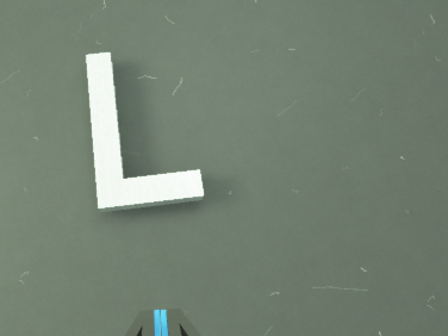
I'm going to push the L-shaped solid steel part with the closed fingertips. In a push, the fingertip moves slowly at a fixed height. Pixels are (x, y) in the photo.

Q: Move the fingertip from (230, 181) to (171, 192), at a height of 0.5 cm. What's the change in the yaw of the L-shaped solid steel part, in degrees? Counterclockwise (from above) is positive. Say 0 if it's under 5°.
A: -14
